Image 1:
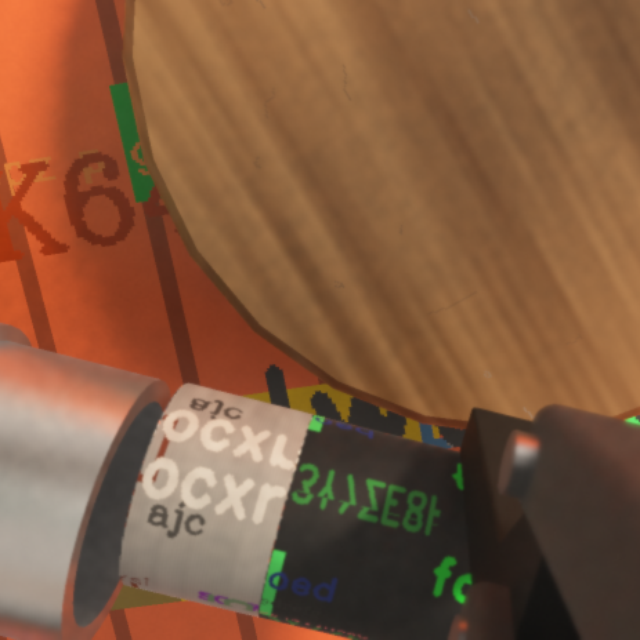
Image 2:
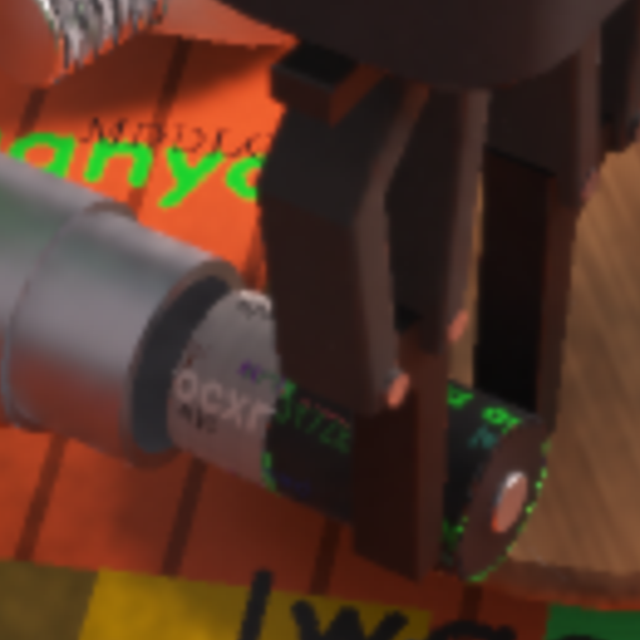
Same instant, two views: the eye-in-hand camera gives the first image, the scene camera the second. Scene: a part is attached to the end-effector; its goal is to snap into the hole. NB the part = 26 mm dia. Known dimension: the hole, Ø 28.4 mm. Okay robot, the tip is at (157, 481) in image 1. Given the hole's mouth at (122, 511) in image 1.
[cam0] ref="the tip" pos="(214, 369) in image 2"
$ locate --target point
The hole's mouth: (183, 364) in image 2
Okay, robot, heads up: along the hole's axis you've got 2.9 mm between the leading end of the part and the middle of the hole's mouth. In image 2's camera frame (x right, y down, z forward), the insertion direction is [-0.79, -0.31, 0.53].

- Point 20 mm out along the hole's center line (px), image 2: (296, 414)
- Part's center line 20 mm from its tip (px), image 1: (309, 518)
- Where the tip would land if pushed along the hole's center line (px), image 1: (134, 475)
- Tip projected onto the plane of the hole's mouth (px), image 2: (198, 362)
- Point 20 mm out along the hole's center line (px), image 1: (277, 549)
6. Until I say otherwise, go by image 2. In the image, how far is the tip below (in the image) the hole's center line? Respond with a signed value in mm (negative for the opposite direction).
-1.3
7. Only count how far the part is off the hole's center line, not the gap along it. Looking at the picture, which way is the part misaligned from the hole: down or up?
Up
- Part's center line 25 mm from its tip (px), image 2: (355, 433)
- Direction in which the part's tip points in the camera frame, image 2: [-0.78, -0.33, 0.53]
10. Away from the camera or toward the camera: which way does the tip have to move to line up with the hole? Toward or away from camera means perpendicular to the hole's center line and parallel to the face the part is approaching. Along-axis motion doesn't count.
Toward
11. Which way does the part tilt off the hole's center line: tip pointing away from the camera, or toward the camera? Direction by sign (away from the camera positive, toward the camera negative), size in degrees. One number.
0
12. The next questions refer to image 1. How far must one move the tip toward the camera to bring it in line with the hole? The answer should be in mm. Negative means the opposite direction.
0.1
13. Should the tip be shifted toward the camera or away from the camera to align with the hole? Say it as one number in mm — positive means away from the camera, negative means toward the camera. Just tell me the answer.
-0.1
